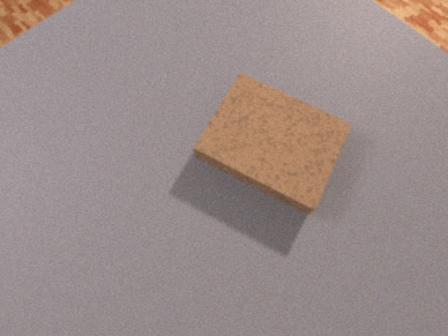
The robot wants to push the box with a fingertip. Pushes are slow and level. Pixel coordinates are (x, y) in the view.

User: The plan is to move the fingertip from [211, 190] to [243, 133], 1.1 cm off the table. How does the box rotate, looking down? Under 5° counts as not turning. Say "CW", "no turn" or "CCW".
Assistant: CW
